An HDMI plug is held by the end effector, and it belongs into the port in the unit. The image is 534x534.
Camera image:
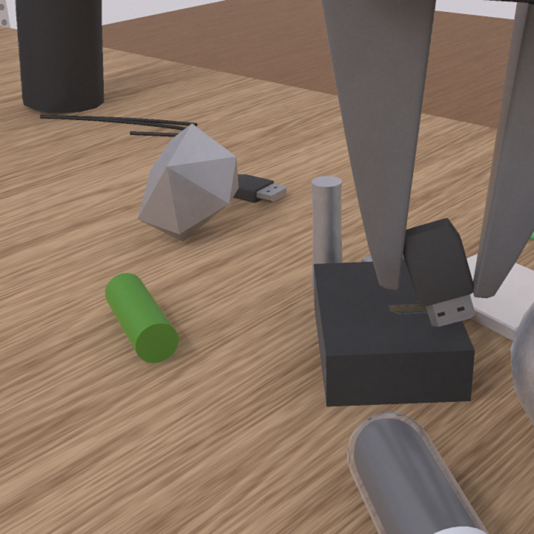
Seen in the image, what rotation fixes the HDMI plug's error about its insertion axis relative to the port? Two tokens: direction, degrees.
anticlockwise 4

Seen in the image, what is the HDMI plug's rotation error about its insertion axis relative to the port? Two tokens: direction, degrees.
clockwise 4

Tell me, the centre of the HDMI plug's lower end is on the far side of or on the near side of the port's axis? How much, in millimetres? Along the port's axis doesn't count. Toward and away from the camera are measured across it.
18.3 mm to the near side

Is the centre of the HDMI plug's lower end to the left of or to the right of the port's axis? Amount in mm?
13.1 mm right

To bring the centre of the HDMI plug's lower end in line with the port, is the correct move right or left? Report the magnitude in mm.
13.1 mm left

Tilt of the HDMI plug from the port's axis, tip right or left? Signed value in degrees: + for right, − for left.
17

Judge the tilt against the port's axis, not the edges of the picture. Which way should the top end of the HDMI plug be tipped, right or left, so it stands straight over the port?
It should be tipped right.
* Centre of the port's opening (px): (413, 309)
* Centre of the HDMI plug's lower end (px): (453, 319)
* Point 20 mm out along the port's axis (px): (415, 256)
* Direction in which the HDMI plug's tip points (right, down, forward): [0.33, 0.87, 0.38]
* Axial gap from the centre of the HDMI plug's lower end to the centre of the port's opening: 7.3 mm
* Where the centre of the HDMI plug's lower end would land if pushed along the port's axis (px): (452, 339)
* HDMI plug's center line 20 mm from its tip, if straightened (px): (457, 262)
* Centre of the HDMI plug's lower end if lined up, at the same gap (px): (413, 290)
